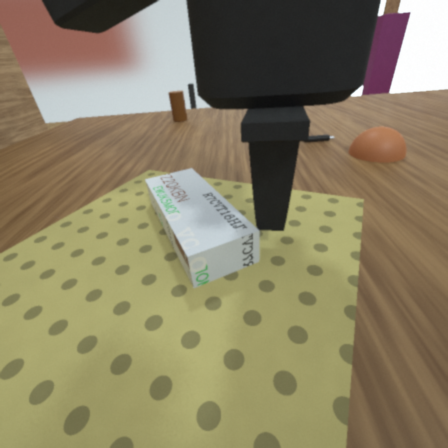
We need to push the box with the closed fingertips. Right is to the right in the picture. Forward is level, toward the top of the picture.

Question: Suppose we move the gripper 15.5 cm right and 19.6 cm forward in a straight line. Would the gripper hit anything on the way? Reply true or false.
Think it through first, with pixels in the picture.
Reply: Path of the gripper's tip: (270, 224) to (366, 132)
Height above the table: 1.7 cm to 1.7 cm
After 19.6 cm, a finger hits the dome at (360, 140).
Answer: true
